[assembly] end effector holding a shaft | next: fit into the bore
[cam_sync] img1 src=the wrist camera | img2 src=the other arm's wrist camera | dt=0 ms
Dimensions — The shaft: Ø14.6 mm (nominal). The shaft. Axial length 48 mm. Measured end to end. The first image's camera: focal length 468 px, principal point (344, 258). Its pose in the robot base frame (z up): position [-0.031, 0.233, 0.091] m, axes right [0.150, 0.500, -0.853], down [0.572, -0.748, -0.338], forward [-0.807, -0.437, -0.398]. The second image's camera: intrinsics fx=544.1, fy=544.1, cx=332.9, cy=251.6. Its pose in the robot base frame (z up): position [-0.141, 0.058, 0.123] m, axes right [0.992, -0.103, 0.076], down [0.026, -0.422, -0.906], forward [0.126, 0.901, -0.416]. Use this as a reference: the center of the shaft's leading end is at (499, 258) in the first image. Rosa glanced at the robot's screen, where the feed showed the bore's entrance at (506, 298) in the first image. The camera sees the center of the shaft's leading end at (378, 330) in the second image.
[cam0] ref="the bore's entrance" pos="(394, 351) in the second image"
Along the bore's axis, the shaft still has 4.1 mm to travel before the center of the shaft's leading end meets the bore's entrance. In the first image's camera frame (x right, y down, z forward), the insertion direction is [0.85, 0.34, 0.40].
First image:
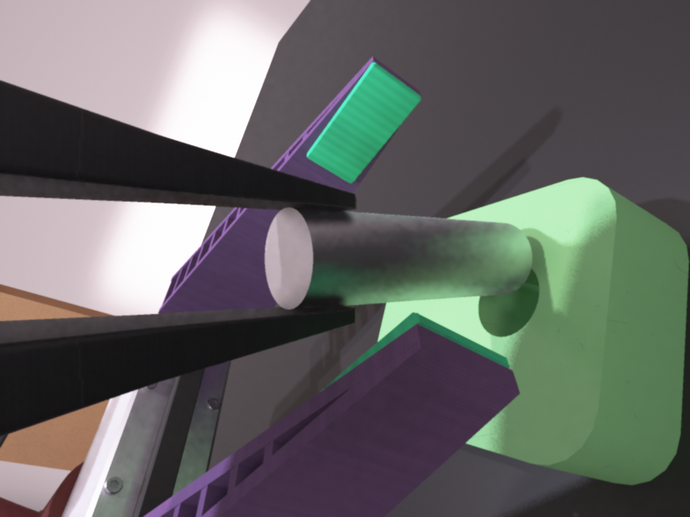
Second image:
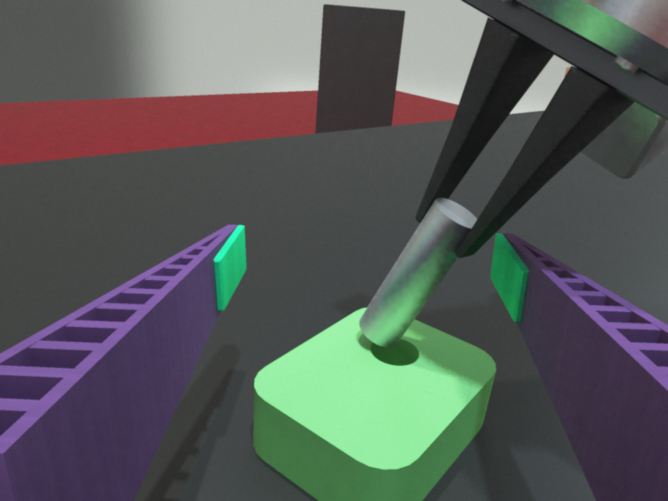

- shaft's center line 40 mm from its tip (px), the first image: (335, 258)
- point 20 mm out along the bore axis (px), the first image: (429, 266)
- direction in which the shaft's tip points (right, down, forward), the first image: [0.82, 0.00, 0.57]
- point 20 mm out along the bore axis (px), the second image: (402, 297)
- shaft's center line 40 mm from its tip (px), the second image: (442, 235)
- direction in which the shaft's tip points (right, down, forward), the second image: [-0.42, 0.76, 0.49]
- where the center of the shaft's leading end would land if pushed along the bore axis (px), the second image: (377, 341)
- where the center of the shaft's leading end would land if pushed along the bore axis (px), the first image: (514, 265)
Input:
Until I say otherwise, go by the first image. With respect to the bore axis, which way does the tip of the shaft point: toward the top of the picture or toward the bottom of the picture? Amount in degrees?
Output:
up, 16.1°
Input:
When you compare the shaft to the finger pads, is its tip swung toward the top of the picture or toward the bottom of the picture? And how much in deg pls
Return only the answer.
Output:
0.0°
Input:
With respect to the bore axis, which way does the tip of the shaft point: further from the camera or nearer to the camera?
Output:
further
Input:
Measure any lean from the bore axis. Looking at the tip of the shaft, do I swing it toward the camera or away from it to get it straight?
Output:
Toward
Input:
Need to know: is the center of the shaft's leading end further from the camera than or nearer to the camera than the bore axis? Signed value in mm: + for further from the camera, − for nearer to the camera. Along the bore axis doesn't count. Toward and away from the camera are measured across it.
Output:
+2.3
